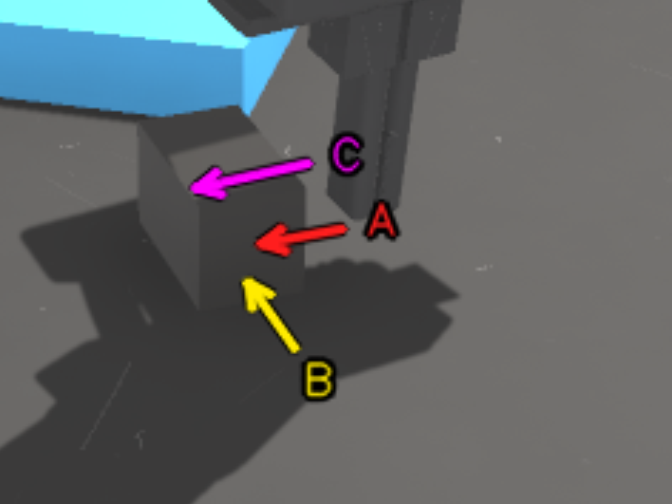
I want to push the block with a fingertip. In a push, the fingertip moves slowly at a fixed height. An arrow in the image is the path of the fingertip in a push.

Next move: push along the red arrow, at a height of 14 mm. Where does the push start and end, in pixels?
From (342, 229) to (261, 243)

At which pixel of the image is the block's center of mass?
(219, 204)

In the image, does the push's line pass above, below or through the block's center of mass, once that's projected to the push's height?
Below it

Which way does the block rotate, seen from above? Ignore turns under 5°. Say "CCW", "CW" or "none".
CW
